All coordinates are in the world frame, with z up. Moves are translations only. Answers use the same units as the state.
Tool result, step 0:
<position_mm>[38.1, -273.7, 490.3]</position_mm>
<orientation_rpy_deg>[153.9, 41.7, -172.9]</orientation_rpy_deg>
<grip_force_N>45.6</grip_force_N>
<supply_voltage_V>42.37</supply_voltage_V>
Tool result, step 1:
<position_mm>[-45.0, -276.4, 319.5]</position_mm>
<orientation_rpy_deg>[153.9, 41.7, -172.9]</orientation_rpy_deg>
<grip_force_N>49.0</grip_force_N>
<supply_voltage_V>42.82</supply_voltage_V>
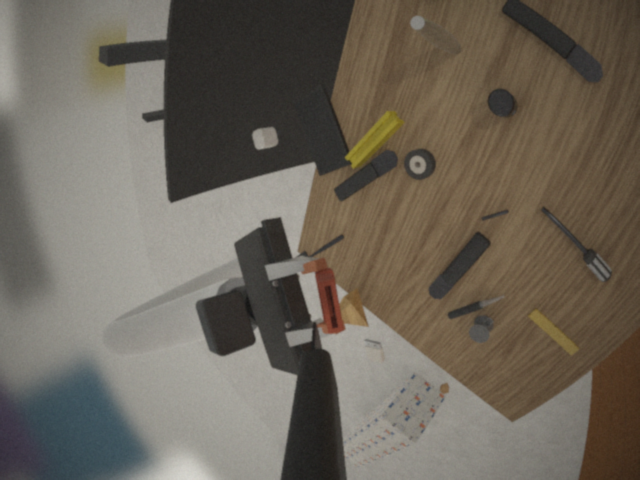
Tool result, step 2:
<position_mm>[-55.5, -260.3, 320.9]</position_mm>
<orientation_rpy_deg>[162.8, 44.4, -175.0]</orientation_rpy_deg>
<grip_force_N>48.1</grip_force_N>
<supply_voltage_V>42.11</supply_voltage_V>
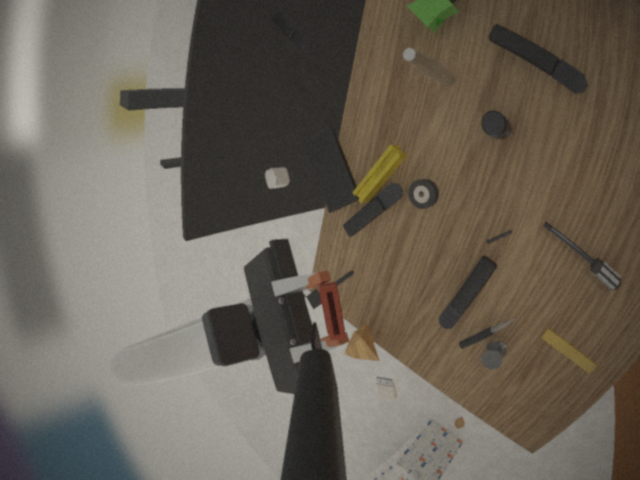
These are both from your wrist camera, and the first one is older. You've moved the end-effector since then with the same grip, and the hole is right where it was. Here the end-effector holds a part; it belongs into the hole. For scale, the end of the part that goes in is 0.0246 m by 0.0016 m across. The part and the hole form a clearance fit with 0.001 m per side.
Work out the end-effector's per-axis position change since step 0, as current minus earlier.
[-93.6, 13.4, -169.4]
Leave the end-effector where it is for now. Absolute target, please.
[-55.5, -260.3, 320.9]
